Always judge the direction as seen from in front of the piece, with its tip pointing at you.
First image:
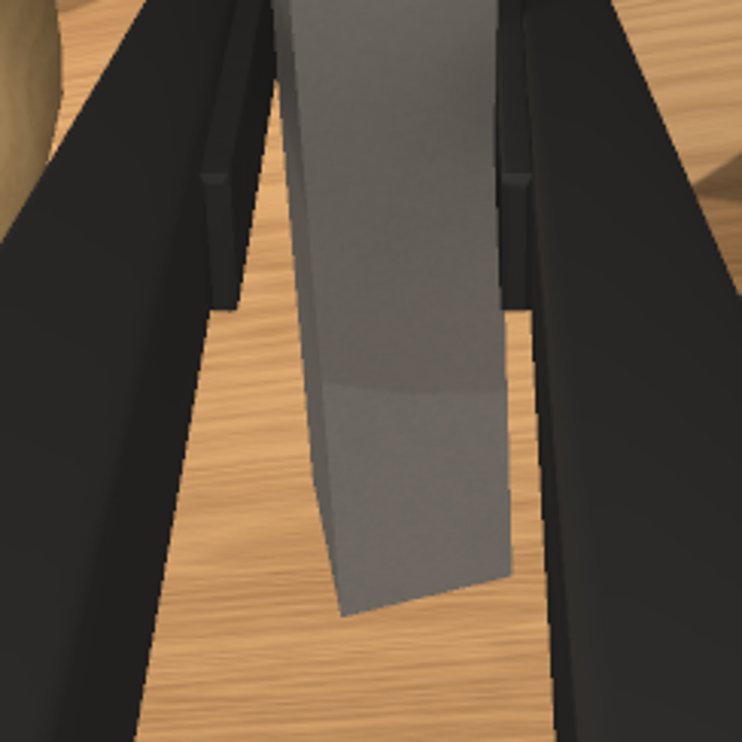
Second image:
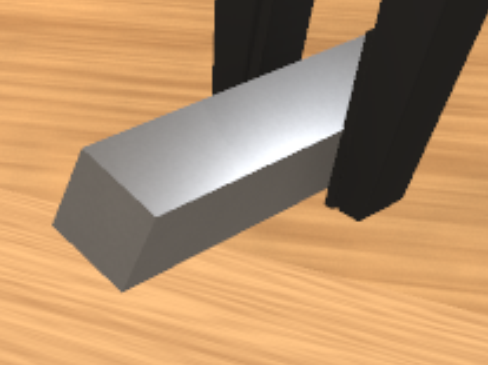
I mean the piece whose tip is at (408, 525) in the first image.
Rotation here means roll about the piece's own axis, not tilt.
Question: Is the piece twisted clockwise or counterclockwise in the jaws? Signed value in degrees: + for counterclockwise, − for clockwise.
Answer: -14
